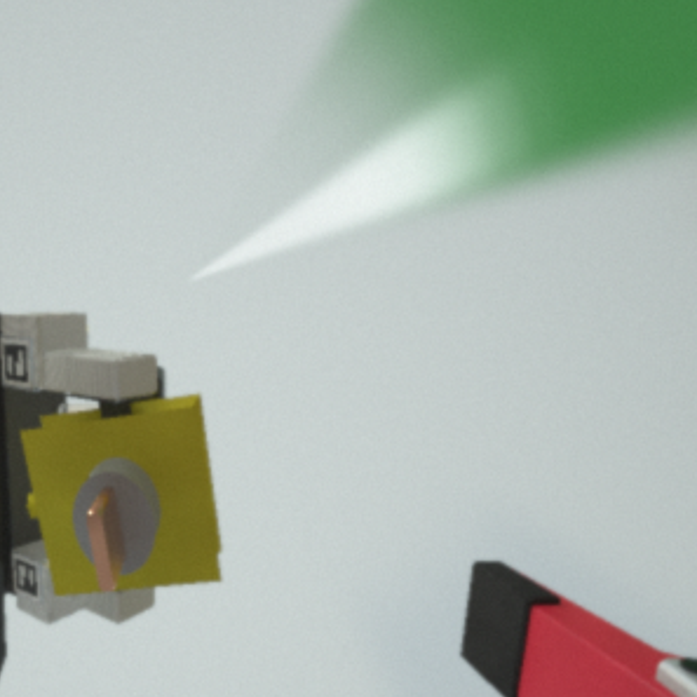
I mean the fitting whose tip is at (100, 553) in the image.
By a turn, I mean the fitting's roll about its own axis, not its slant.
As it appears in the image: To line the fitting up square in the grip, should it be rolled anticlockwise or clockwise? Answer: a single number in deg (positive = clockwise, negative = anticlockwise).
9

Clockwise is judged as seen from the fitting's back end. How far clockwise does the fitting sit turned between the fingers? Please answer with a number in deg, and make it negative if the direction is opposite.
9
